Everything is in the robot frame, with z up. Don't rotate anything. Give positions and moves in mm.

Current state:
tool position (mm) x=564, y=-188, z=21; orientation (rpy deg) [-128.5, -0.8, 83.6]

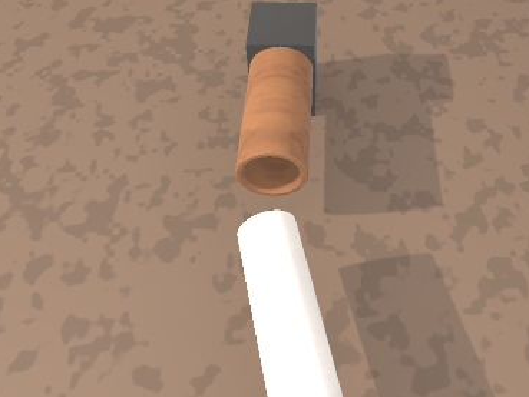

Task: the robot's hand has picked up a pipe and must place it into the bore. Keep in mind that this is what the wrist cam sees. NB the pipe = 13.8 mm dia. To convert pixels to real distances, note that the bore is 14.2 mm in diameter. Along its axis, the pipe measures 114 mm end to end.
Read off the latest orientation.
[-128.5, -0.8, 83.6]
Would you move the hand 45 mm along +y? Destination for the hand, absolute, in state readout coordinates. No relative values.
x=564, y=-143, z=21
